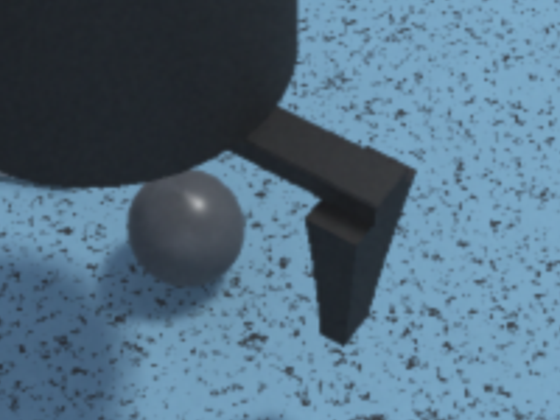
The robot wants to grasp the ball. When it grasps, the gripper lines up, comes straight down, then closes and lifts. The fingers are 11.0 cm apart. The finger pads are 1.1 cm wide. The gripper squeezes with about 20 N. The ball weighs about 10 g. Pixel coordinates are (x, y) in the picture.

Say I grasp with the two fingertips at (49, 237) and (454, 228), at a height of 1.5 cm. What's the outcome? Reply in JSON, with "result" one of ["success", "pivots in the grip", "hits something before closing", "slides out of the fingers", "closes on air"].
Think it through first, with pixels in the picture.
Way in: clear.
The fingers overlap it by 1.6 cm from their tips.
Width at the pads: 3.1 cm
Once gripped, the pads press on it head-on.
Weight: about 10 g
Center of mass: (186, 228), 0.2 cm horizontally from the middle of where it's gripped
The pads can hold that.
Answer: {"result": "success"}
